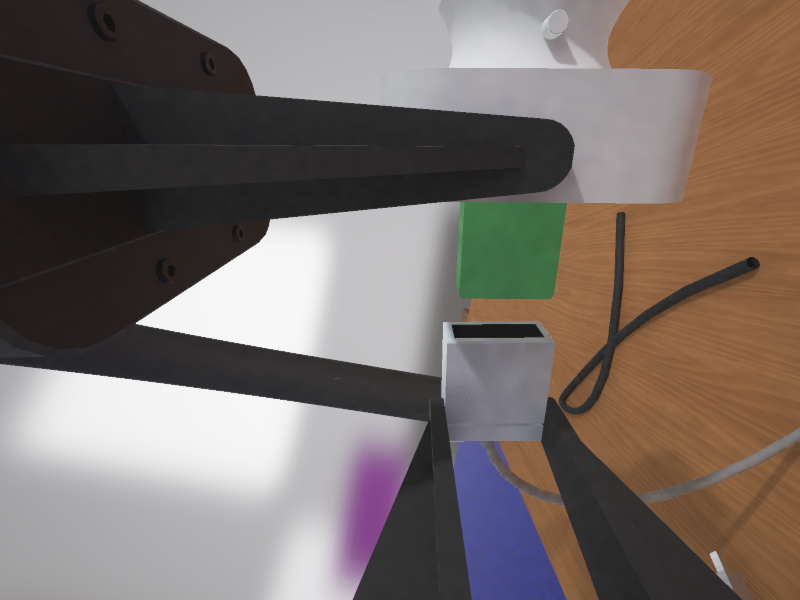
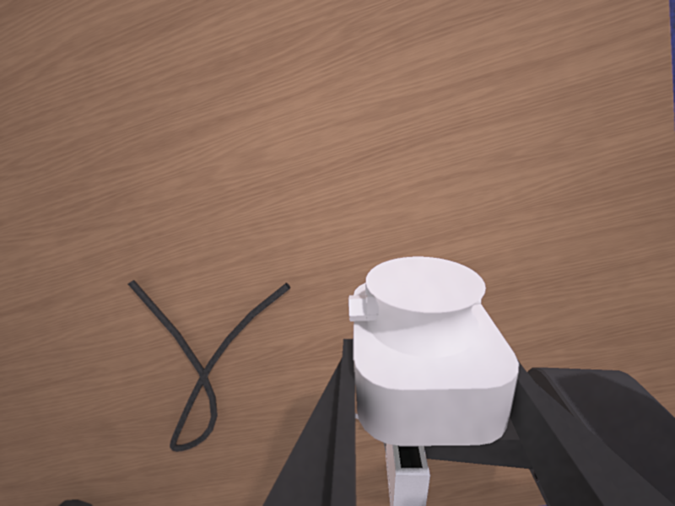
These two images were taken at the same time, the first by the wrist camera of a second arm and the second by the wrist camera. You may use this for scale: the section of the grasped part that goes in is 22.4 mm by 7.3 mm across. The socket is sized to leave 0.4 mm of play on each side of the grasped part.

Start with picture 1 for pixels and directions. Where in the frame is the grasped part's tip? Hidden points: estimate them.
(502, 294)
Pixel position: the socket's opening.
(496, 330)
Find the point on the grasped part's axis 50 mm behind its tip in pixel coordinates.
(525, 62)
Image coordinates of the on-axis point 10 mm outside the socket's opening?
(499, 295)
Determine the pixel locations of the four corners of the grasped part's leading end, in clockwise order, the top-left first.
(457, 289), (541, 289), (550, 299), (461, 298)
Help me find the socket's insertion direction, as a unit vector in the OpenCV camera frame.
[0.01, 0.93, 0.37]
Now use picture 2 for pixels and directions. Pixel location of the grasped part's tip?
(416, 417)
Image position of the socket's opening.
(406, 438)
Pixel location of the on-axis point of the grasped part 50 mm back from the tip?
(422, 306)
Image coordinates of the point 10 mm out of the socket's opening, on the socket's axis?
(408, 421)
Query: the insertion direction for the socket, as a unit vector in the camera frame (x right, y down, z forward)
[0.02, 0.91, 0.40]
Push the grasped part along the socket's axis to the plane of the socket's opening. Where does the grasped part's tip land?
(414, 438)
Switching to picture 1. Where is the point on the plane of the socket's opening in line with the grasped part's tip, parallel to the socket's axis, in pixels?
(499, 336)
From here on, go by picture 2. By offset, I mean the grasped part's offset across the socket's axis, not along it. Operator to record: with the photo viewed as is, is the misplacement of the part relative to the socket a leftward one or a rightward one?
Rightward
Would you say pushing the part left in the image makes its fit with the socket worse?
No
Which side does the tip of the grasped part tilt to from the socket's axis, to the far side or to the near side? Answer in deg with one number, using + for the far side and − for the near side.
-1
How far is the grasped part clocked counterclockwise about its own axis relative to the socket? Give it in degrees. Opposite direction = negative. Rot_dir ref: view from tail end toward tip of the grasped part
0
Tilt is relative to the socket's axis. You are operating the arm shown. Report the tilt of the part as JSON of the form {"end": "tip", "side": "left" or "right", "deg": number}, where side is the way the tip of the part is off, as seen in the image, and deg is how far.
{"end": "tip", "side": "right", "deg": 2}
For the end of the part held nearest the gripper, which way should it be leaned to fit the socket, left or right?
right
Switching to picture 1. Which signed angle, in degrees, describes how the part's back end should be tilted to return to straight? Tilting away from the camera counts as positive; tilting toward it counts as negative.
-2°
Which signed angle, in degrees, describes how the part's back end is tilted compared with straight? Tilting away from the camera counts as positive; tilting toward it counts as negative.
+2°
